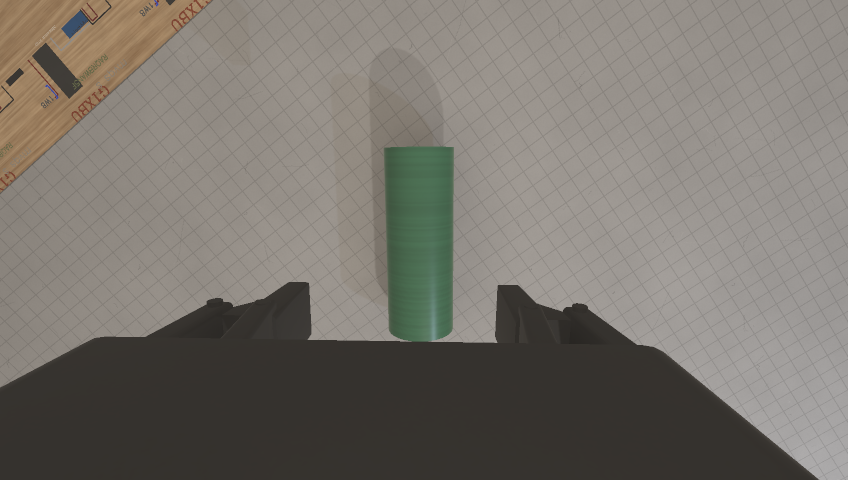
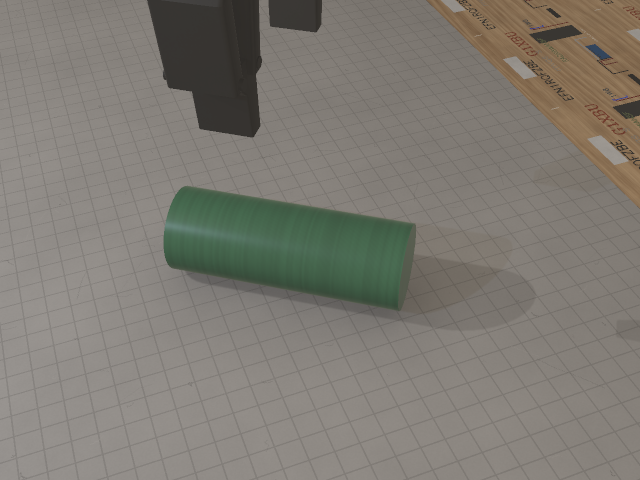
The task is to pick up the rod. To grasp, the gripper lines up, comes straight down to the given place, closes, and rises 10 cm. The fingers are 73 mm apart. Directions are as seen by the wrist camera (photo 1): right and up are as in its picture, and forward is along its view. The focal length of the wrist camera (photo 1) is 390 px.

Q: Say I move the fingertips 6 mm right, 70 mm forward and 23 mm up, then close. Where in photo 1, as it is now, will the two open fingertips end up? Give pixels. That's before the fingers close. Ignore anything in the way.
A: (356, 246) and (483, 248)

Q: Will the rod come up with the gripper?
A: No.
